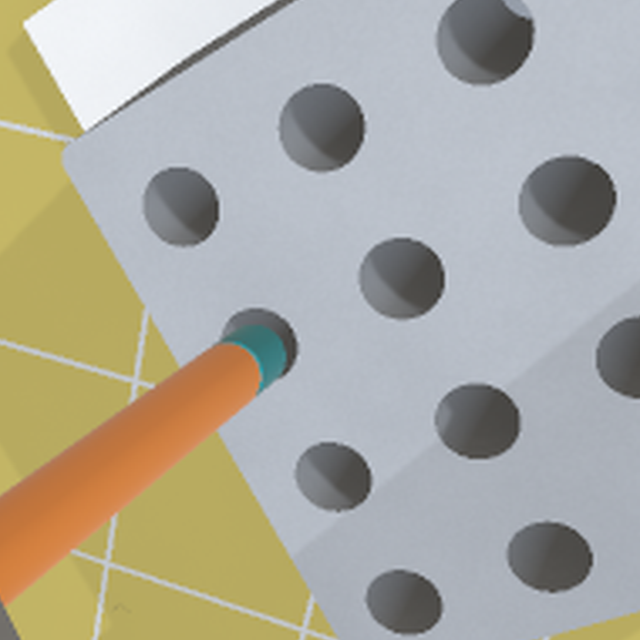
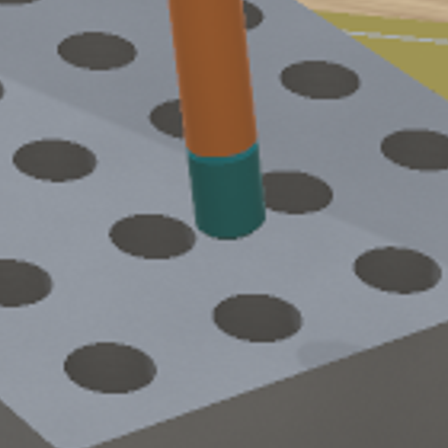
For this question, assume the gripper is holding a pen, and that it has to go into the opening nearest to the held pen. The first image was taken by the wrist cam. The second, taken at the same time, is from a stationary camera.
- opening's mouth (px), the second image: [257, 317]

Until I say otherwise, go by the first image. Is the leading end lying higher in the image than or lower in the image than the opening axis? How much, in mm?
4.3 mm higher

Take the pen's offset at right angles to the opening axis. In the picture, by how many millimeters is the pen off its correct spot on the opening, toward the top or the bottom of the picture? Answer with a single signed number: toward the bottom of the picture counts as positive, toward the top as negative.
-4.3 mm
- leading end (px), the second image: [231, 225]
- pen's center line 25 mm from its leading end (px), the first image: [196, 400]
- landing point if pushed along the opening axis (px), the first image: [282, 323]
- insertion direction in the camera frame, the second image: [-0.03, 0.83, 0.56]
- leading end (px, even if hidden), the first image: [255, 355]
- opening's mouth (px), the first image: [258, 345]

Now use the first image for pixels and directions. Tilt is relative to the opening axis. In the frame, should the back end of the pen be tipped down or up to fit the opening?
down
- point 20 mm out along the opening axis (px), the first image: [209, 402]

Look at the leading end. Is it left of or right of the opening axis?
right

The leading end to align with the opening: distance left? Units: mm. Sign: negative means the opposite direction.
3.0
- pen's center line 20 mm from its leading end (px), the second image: [215, 87]
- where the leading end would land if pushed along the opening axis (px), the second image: [224, 302]
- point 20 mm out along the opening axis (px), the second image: [270, 183]
